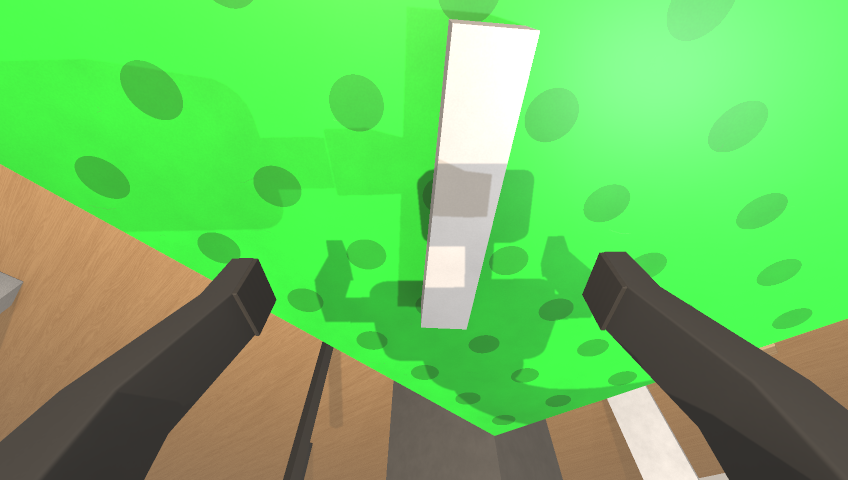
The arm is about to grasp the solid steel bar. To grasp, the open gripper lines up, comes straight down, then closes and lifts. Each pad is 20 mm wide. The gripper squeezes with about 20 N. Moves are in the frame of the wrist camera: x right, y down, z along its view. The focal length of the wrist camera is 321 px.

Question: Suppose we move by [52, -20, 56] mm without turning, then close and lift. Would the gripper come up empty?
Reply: No.

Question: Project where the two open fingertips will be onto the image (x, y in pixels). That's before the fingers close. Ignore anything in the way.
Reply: [421, 227] and [633, 223]
